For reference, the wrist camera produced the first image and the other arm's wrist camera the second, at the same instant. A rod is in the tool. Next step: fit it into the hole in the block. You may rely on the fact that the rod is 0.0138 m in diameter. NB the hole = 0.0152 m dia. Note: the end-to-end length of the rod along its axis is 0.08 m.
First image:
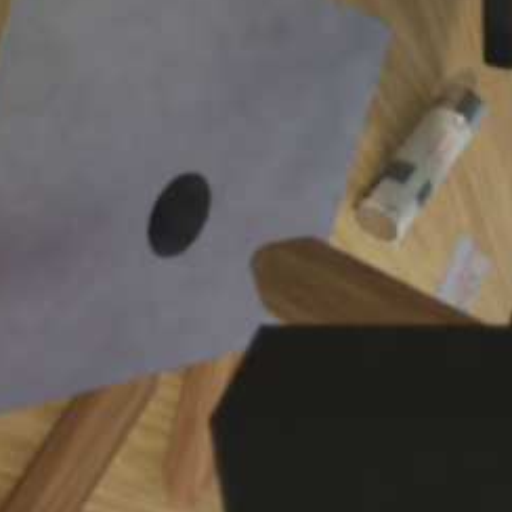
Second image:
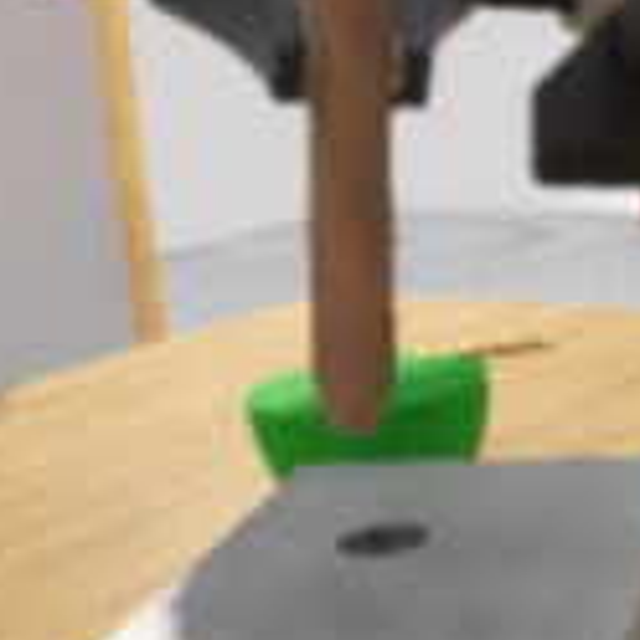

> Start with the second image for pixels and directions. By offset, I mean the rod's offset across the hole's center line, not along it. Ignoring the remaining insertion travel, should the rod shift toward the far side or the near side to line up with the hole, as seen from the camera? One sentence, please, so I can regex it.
It should shift toward the near side.
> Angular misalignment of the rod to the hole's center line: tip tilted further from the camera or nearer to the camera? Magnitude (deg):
Nearer, 20°
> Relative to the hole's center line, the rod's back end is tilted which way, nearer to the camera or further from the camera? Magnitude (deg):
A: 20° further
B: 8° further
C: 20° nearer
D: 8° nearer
A
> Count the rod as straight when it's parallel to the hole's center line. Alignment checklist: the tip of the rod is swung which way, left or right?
left
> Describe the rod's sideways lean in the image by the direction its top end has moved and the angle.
Right, 5°
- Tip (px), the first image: [266, 260]
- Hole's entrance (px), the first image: [180, 215]
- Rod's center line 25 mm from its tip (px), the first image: [365, 315]
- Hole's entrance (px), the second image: [382, 539]
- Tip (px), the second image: [355, 432]
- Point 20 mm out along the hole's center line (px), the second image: [367, 420]
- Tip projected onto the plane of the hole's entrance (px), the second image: [369, 539]
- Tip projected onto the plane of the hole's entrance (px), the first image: [176, 227]
